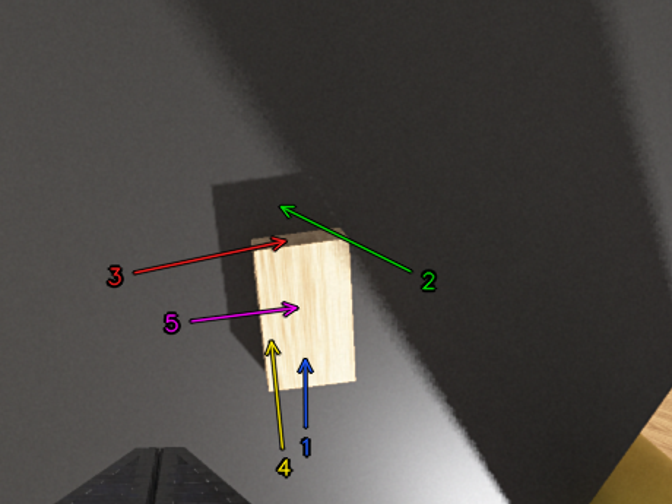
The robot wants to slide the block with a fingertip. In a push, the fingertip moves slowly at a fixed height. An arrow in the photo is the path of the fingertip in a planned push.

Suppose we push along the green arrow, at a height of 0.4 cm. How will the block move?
It slides, and turns counterclockwise by about 40° (seen from above).
